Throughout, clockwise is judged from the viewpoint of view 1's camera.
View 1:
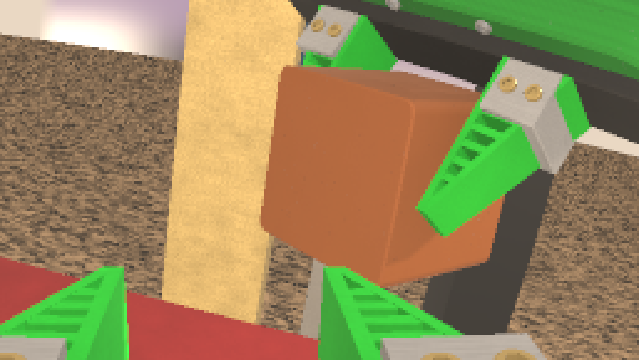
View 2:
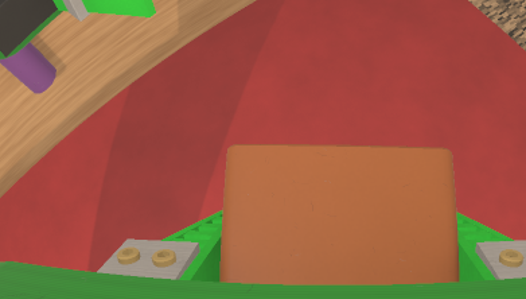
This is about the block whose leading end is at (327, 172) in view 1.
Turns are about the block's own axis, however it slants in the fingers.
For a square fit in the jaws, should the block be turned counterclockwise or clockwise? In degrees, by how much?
clockwise, 3°

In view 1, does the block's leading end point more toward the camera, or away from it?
toward
